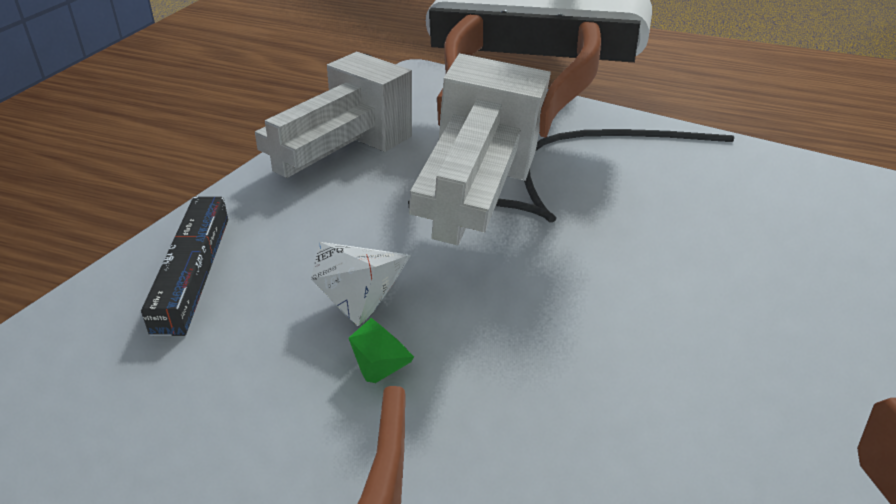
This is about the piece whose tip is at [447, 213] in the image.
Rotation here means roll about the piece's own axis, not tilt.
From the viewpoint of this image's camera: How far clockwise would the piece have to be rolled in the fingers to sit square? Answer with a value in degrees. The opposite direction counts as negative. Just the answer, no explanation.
-7
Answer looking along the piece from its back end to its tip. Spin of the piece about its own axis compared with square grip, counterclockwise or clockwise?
Counterclockwise
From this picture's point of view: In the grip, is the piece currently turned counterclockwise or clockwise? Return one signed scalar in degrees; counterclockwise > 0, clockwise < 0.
-7
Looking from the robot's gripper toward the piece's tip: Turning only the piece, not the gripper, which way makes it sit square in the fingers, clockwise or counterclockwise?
Clockwise
